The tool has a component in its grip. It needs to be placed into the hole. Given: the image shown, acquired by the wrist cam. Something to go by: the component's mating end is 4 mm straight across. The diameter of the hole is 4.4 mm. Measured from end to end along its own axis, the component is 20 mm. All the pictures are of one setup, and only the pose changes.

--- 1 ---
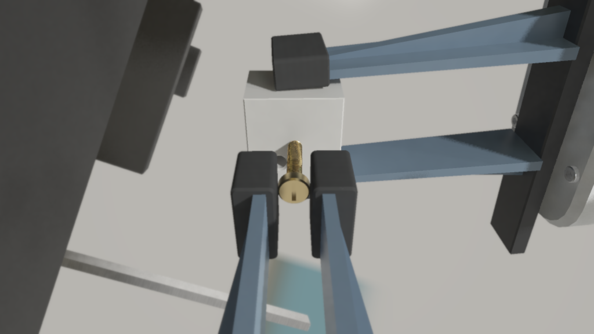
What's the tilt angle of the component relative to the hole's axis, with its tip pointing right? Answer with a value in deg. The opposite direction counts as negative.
1.2
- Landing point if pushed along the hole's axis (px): (295, 145)
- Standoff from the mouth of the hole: 0.2 mm

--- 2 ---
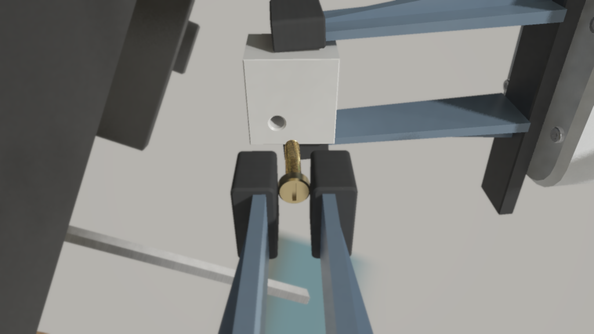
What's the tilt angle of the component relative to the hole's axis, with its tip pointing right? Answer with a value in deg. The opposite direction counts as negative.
-1.2
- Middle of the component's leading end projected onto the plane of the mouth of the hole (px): (292, 123)
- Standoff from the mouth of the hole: 11.3 mm

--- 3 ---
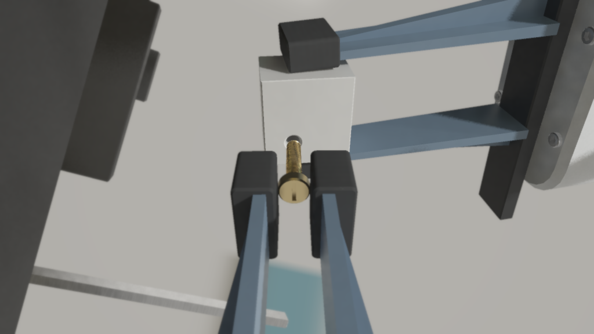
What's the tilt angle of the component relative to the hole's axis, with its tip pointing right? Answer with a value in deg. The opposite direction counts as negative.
5.6
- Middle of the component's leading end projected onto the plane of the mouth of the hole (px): (290, 130)
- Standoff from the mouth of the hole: 8.7 mm

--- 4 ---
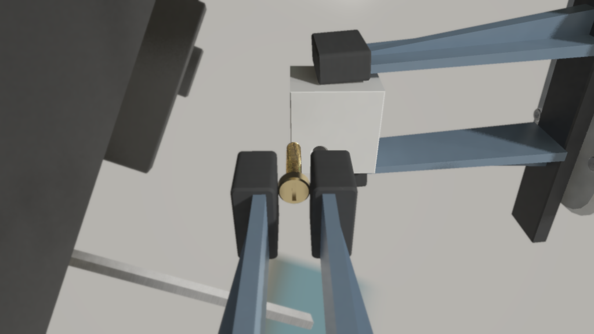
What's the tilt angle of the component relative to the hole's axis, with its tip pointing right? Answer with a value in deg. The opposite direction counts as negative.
-0.1
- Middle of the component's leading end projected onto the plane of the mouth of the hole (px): (293, 134)
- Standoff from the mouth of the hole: 7.3 mm

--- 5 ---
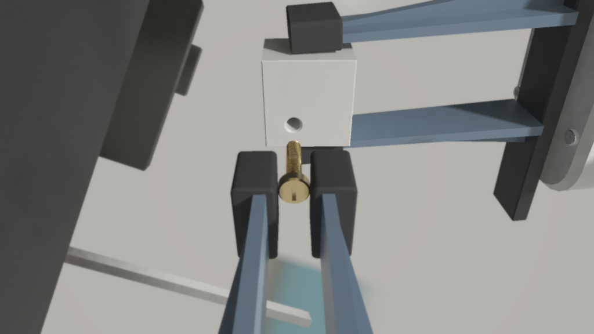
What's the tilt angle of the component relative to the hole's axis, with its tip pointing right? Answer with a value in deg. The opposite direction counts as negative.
0.0
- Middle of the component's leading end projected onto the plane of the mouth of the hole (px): (293, 125)
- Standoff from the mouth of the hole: 11.8 mm

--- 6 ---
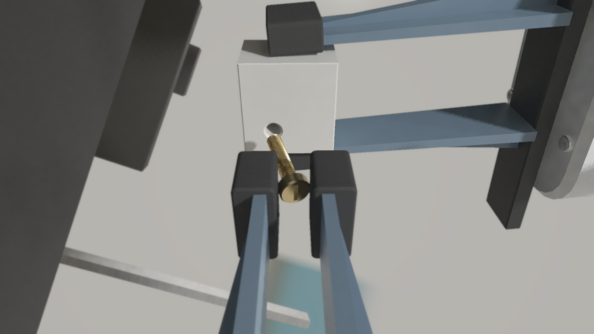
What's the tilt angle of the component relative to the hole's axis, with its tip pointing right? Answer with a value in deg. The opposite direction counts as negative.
-17.2
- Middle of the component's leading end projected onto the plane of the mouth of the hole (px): (274, 127)
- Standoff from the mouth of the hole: 6.4 mm

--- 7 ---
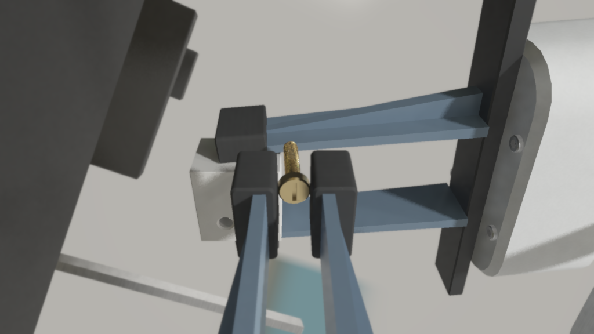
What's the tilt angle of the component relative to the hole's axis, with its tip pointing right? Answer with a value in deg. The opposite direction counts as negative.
-2.6
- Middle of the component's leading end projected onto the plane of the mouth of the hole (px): (290, 146)
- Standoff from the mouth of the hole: 0.6 mm

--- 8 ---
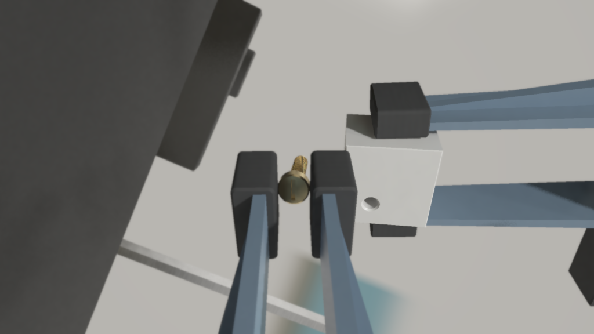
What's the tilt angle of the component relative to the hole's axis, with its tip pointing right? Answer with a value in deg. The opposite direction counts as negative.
-0.7
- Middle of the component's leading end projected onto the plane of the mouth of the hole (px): (301, 158)
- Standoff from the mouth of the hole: 1.7 mm
